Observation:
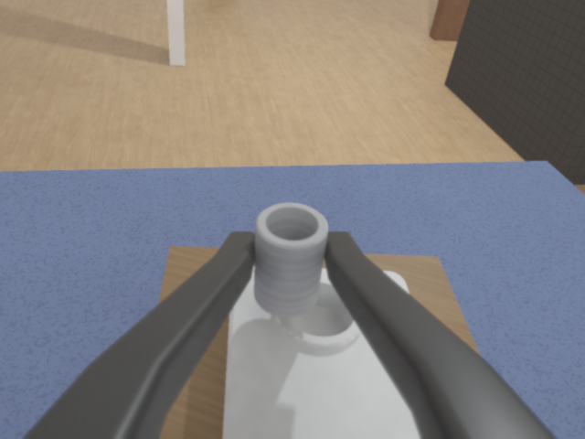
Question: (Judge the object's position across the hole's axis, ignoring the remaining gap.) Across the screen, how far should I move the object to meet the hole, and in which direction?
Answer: 12 mm to the right

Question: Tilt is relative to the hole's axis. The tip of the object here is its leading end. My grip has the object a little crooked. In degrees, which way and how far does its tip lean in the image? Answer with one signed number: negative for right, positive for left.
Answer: -2°

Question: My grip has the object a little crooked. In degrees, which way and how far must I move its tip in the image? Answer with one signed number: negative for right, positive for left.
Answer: 2°

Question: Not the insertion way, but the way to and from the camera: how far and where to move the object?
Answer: 2 mm farther from the camera

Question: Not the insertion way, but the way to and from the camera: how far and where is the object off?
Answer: 2 mm too close to the camera
